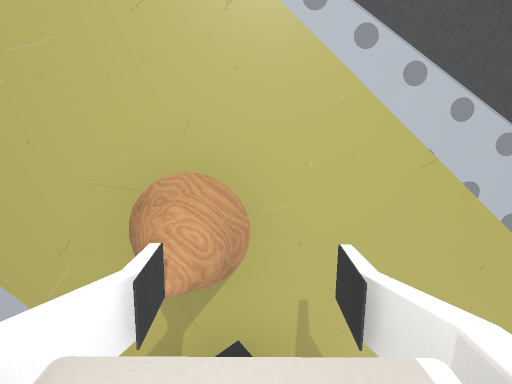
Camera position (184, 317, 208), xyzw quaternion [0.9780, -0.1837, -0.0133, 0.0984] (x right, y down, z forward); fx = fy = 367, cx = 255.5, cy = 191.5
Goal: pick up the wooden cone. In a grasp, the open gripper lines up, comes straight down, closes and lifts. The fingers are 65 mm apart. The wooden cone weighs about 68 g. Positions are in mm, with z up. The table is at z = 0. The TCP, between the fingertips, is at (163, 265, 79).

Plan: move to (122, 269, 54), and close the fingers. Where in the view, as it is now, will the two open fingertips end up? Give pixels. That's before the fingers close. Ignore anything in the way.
(89, 270) and (235, 271)

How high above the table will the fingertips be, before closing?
54 mm

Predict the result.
It's held firmly, and lifts cleanly.
